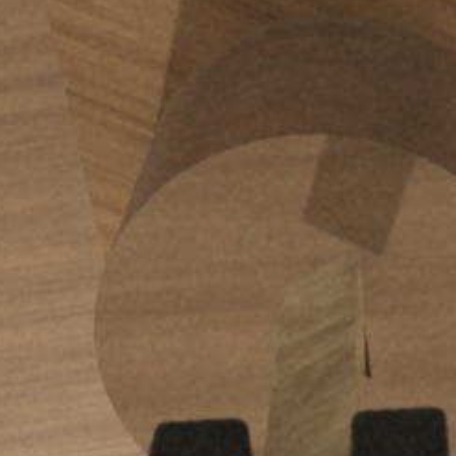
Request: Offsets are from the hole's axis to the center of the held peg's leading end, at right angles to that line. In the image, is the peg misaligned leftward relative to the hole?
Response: Yes
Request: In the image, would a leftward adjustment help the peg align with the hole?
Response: No
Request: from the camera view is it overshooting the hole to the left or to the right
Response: to the left
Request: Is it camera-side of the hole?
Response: Yes.
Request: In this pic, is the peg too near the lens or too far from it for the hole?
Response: Too near
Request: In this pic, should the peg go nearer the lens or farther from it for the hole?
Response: Farther
